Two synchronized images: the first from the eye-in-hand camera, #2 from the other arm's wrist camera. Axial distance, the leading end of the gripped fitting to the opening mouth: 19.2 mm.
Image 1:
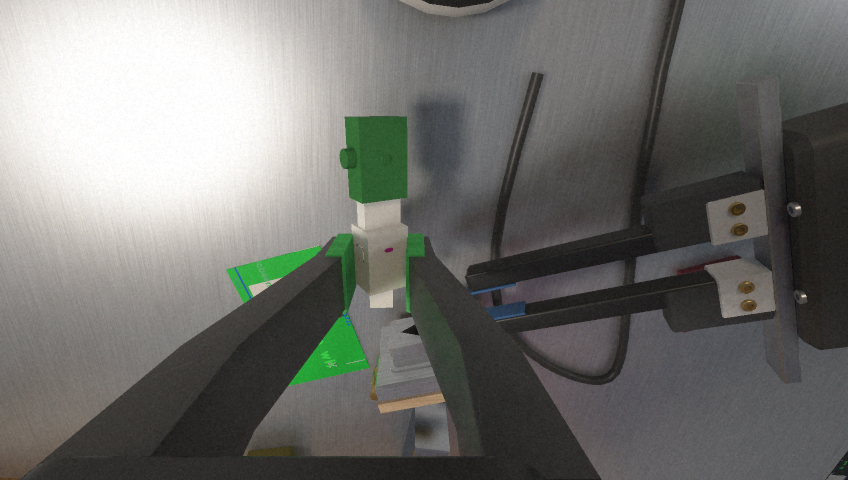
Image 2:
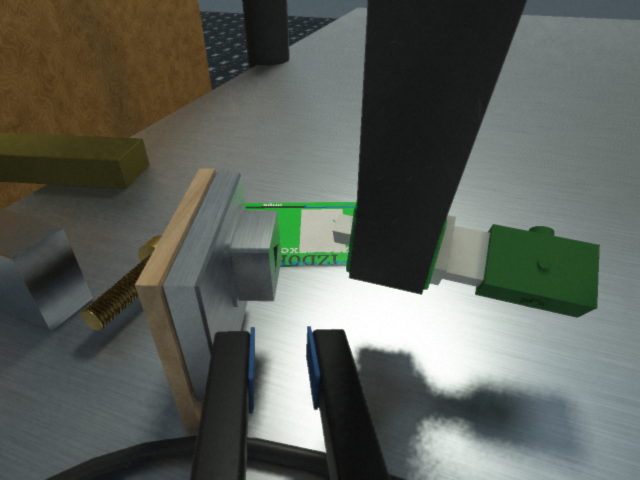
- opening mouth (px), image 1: [412, 329]
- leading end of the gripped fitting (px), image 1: [382, 304]
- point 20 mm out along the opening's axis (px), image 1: [402, 294]
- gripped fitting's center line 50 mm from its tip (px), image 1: [378, 193]
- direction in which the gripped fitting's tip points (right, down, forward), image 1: [0.00, 0.94, 0.34]
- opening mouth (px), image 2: [275, 255]
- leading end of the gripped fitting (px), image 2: [335, 228]
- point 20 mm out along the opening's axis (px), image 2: [337, 255]
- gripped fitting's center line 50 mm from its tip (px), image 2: [488, 261]
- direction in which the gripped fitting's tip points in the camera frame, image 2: [-0.96, -0.21, 0.17]
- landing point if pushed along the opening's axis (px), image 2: [278, 228]
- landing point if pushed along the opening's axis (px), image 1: [392, 339]
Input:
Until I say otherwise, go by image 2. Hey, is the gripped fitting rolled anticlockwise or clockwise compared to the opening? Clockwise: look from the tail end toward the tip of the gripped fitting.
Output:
anticlockwise
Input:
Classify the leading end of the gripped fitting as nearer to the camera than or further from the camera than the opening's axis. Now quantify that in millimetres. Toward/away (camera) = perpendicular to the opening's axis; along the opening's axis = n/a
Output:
further, 5 mm
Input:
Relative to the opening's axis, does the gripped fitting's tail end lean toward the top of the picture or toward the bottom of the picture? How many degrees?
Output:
down, 11°
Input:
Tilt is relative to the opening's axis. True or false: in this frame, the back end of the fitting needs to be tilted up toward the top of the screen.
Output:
True
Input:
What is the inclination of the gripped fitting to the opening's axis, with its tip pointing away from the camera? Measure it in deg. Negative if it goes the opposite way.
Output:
8
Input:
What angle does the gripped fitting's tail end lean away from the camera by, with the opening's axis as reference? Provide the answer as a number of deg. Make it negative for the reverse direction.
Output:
-8
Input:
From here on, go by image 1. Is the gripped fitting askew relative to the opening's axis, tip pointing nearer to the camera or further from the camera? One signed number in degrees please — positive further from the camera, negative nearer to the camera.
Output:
-2
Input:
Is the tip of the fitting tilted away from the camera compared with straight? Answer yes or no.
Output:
no
